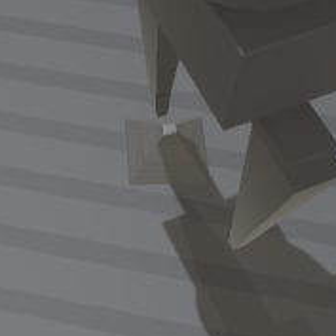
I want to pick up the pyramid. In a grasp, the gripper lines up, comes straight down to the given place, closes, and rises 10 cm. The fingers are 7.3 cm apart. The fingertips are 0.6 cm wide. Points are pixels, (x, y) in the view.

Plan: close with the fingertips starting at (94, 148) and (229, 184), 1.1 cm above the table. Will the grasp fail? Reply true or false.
true
